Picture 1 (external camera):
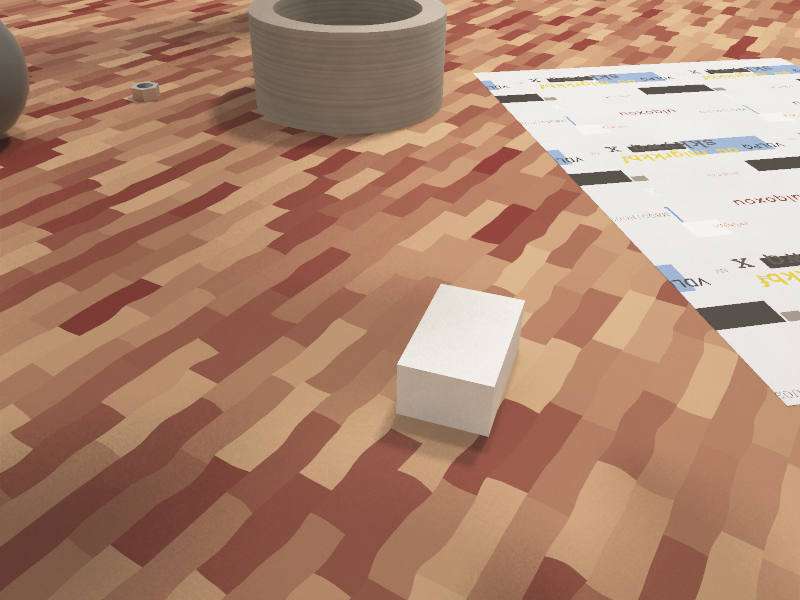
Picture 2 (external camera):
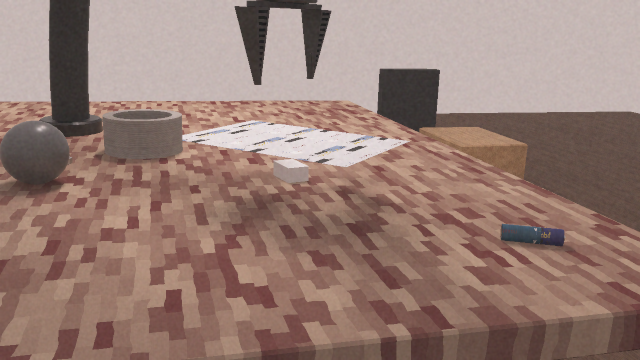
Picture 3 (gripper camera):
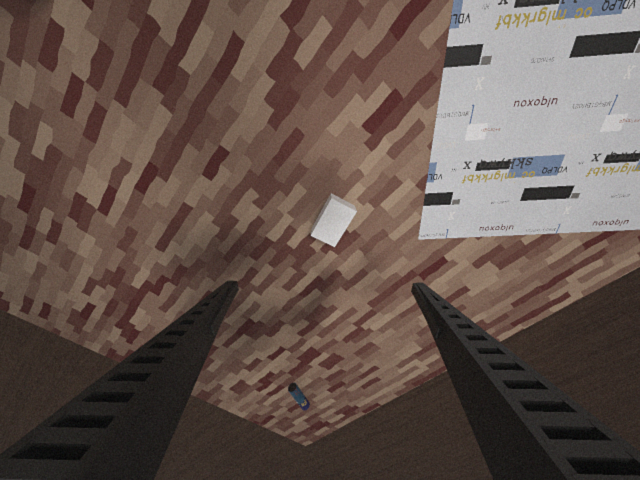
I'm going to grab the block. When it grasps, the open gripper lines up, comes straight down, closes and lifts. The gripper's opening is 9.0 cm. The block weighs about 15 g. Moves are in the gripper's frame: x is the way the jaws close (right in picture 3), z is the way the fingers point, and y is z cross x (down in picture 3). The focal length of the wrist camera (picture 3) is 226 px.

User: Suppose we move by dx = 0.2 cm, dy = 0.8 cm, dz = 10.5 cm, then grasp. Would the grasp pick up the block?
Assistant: Yes

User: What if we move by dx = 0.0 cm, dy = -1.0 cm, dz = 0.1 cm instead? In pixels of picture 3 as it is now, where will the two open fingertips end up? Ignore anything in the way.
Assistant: (235, 267) and (414, 268)

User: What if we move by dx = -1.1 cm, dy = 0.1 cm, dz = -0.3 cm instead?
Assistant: (214, 290) and (391, 292)

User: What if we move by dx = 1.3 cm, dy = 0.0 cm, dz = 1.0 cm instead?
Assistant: (266, 273) and (428, 275)

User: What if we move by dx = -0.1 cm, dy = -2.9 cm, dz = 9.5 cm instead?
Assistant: (270, 186) and (378, 186)

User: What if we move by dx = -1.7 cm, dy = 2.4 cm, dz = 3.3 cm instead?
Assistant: (236, 282) and (364, 283)

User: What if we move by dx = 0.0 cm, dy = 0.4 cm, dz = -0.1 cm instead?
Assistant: (238, 292) and (411, 294)

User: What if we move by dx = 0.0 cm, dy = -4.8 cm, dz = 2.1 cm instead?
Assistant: (237, 183) and (414, 183)

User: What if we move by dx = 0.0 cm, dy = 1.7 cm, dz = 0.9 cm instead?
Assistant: (248, 298) and (401, 300)
